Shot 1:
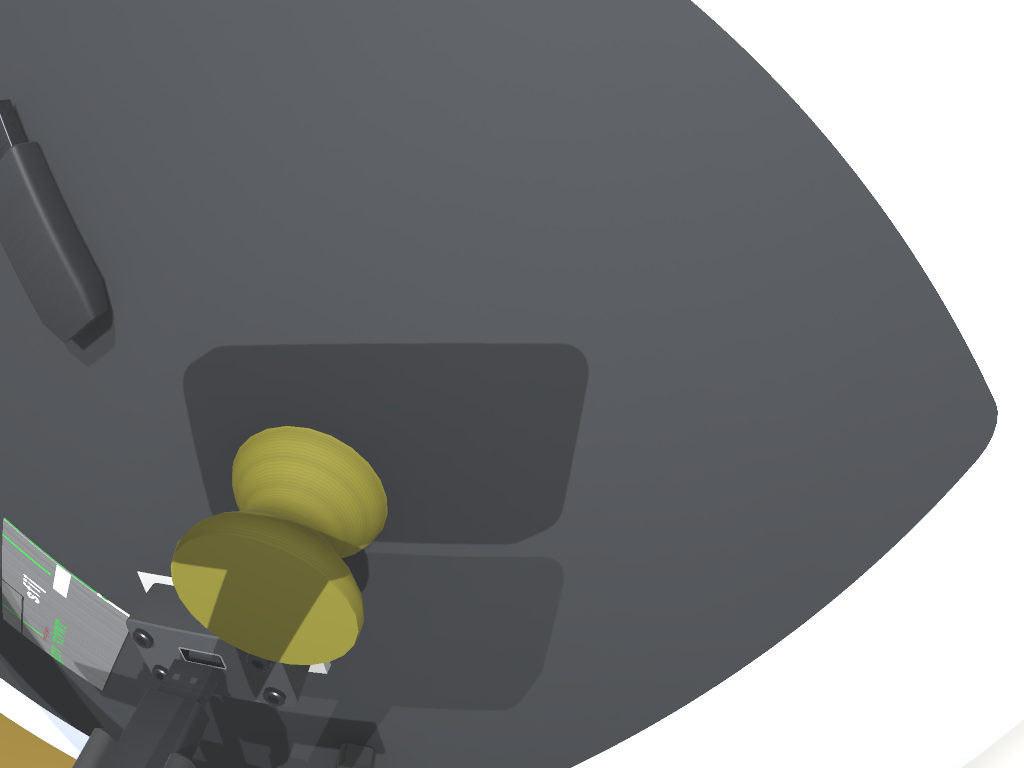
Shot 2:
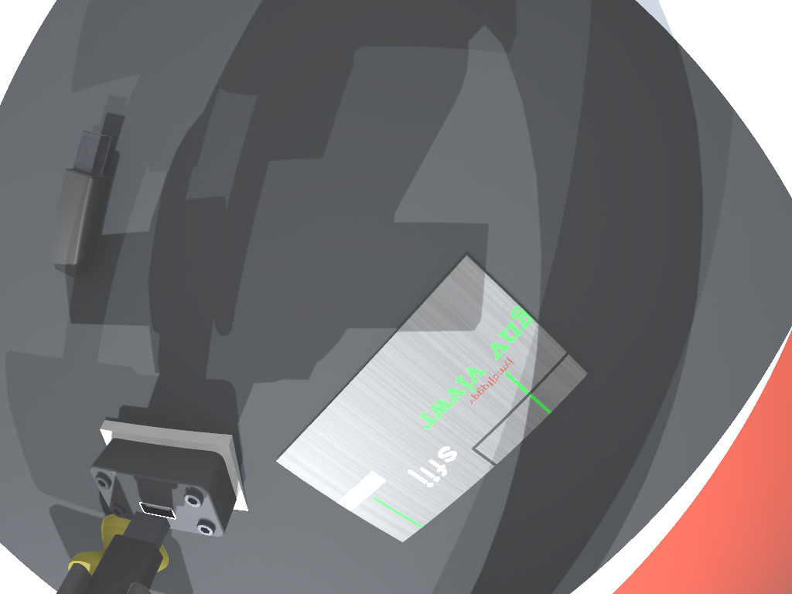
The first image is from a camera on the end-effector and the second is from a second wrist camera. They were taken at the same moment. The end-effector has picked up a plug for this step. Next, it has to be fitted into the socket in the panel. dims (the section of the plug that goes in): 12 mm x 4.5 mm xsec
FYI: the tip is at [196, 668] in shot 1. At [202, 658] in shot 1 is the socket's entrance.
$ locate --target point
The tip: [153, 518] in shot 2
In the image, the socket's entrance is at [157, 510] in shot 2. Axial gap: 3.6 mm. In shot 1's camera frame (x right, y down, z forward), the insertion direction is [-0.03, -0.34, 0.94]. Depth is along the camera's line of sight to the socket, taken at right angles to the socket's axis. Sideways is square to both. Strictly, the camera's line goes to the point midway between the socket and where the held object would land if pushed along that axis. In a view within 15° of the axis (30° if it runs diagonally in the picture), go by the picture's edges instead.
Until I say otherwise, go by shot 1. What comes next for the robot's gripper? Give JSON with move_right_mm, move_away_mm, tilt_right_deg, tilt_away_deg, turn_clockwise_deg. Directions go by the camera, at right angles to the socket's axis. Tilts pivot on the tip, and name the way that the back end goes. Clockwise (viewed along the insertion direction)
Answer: {"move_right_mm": 0.0, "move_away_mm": 0.1, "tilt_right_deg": 0, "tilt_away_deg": 0, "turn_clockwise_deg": 0}
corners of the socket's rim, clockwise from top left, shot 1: [179, 648], [219, 655], [225, 668], [185, 660]
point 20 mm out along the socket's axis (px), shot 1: [171, 717]
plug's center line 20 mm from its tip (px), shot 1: [165, 728]
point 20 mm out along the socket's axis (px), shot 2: [133, 556]
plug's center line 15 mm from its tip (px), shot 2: [135, 552]
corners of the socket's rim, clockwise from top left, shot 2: [139, 502], [170, 508], [175, 518], [144, 512]
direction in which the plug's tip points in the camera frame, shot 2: [-0.02, -0.33, 0.94]
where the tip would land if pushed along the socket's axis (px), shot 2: [157, 510]
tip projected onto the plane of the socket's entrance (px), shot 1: [202, 658]
